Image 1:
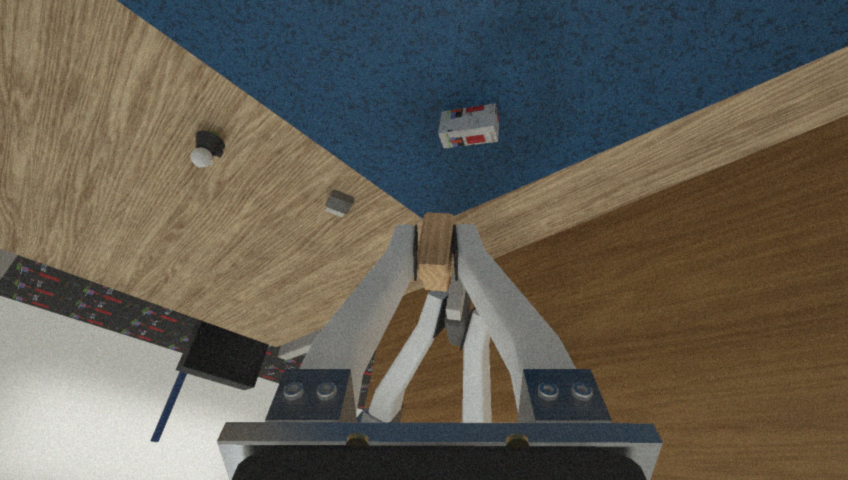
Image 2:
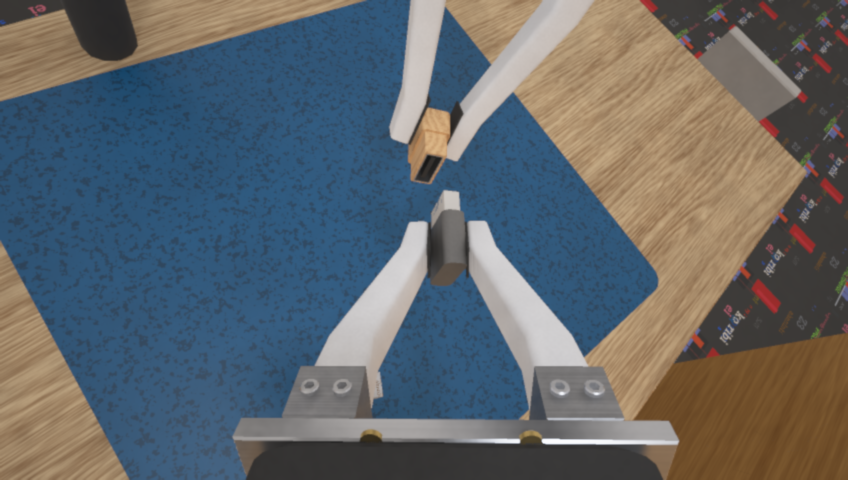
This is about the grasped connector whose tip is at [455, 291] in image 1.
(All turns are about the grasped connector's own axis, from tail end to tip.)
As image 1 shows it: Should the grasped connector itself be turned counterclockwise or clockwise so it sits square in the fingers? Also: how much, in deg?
17 degrees clockwise
